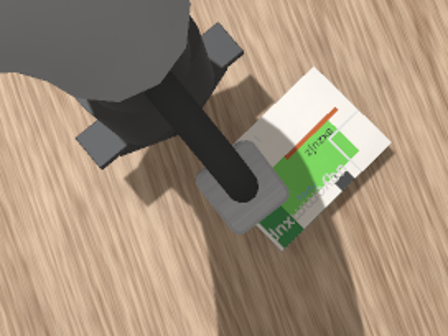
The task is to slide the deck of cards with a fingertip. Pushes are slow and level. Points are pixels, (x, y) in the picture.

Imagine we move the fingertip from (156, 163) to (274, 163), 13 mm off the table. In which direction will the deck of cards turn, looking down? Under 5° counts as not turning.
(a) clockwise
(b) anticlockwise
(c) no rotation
b
